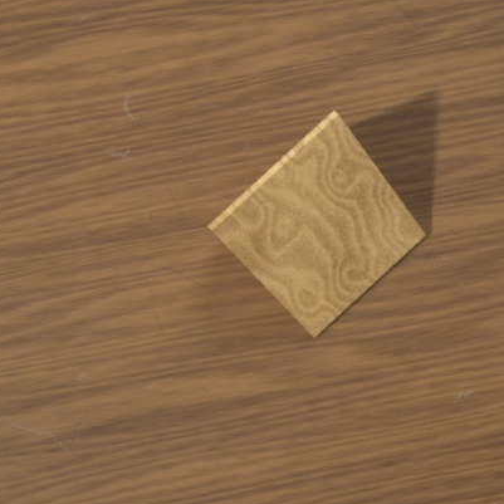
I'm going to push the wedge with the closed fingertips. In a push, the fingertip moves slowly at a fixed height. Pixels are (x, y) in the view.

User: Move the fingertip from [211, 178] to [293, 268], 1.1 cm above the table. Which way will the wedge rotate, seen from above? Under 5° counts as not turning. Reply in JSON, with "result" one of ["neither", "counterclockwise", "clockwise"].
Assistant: {"result": "counterclockwise"}
